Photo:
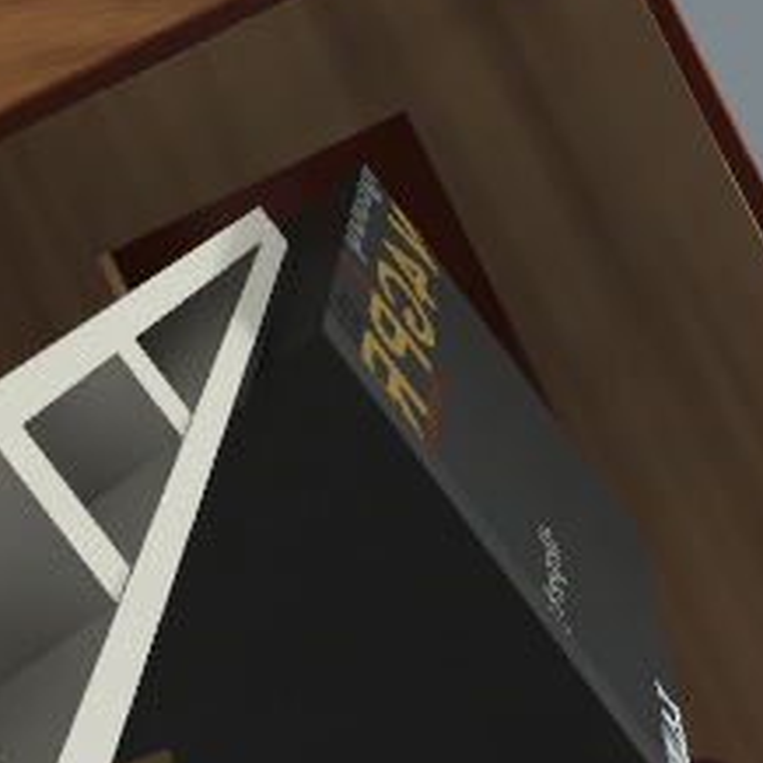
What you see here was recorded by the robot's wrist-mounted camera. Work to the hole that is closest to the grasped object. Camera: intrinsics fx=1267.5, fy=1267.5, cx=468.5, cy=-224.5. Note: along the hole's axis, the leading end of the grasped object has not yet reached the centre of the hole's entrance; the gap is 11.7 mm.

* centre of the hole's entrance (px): [348, 386]
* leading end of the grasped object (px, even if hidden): [358, 451]
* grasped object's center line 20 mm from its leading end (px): [326, 642]
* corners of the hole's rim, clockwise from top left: [97, 257], [405, 109], [607, 519], [291, 658]
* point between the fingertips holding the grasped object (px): [351, 539]
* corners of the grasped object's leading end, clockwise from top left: [86, 373], [363, 171], [630, 529], [354, 725]
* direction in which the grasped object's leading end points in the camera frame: [0.01, -0.04, 1.00]
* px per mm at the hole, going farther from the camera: 11.5
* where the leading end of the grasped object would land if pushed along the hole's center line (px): [383, 376]
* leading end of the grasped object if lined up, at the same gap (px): [318, 461]

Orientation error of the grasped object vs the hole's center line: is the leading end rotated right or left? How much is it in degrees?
left, 5°

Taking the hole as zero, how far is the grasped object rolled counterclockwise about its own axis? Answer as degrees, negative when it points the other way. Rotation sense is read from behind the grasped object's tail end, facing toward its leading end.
10

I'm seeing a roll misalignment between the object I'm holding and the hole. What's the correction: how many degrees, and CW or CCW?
10° CW

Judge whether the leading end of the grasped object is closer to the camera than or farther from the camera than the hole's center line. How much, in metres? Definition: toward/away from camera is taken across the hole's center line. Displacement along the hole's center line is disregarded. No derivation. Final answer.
closer, 0.0020 m
